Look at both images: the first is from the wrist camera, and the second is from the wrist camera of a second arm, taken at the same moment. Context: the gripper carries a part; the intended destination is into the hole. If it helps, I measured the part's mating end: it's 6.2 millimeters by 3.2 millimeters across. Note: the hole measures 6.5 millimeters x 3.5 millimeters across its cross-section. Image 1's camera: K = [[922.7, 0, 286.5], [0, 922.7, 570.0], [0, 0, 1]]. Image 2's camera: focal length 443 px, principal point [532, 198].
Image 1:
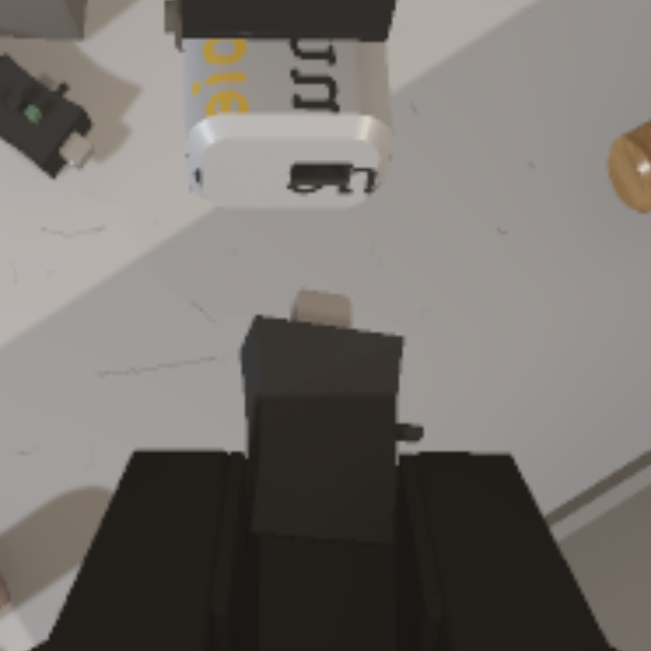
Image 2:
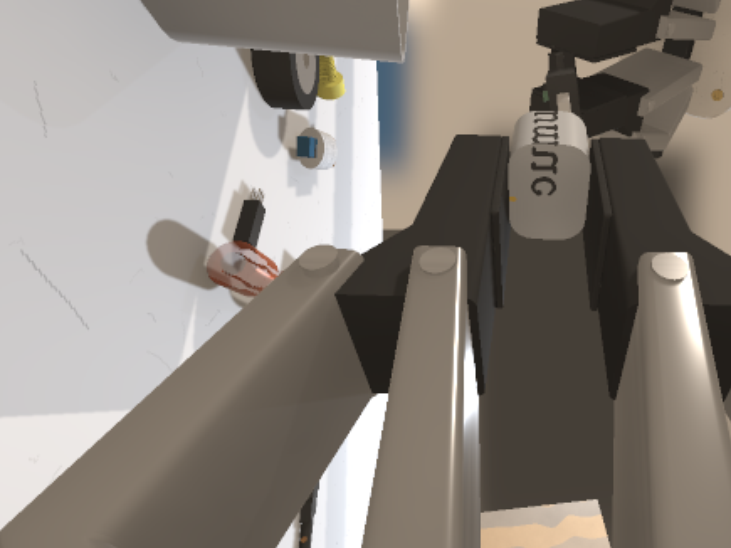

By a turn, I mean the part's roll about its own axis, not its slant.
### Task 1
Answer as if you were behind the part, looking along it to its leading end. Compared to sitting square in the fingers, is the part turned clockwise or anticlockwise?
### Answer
Clockwise
